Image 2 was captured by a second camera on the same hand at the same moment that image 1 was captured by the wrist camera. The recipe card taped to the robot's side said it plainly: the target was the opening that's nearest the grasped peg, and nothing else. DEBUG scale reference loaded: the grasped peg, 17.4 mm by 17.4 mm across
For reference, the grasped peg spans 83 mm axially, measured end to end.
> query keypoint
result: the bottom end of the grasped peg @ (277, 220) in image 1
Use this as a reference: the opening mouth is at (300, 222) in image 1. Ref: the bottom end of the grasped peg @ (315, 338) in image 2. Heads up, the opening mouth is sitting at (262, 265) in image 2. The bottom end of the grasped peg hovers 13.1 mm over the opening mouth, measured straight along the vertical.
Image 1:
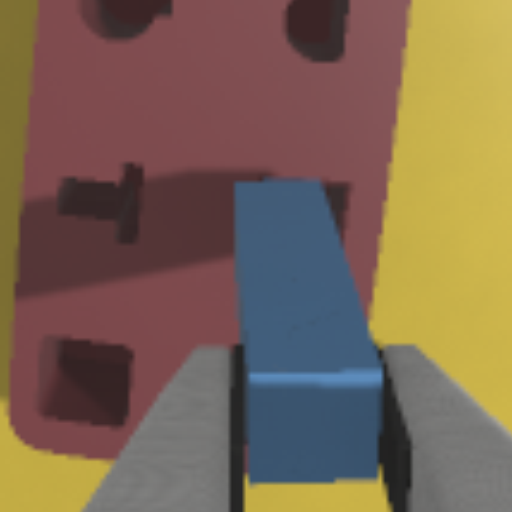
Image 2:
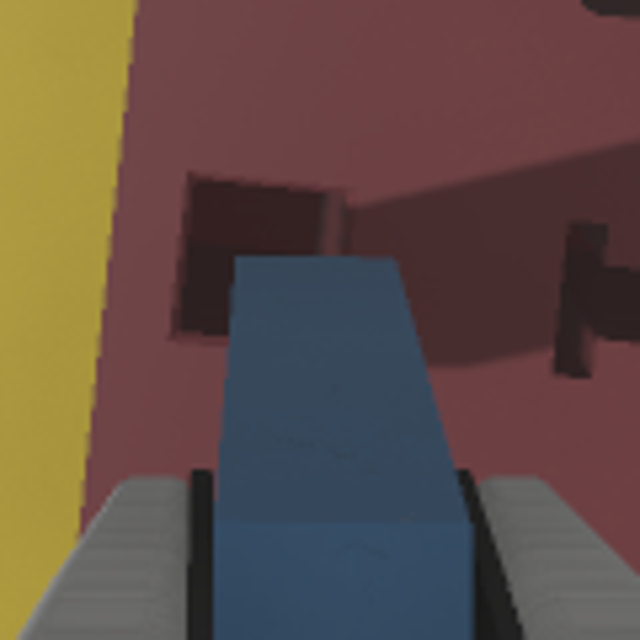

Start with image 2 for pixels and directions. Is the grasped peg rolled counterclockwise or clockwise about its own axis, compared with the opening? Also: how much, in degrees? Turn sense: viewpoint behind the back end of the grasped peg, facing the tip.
6° counterclockwise
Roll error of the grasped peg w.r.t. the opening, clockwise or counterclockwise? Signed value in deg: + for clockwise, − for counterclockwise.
-6
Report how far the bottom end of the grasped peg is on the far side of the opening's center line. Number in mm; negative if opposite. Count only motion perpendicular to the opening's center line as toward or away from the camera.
+4.7
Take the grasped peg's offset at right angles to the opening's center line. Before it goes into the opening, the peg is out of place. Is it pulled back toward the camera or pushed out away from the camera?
Pushed out
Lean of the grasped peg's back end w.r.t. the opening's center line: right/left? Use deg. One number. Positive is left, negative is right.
+1
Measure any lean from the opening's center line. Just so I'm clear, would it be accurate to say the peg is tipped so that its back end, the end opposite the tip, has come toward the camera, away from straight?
Yes
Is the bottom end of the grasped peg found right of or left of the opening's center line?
Right
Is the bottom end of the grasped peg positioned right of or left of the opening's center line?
Right
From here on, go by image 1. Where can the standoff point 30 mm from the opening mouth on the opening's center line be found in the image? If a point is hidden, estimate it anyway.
(308, 264)
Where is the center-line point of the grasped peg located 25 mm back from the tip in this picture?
(285, 266)
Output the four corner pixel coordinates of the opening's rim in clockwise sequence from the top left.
(263, 178), (346, 186), (336, 265), (254, 257)
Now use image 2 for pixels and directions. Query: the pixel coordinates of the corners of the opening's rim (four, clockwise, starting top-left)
(194, 180), (348, 196), (331, 351), (177, 334)
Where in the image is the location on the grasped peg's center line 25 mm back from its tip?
(321, 404)
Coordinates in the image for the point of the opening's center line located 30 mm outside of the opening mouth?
(270, 354)
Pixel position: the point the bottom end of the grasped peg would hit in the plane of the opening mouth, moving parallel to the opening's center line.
(309, 300)
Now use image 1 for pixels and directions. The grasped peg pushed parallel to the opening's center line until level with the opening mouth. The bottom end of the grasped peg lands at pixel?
(275, 204)
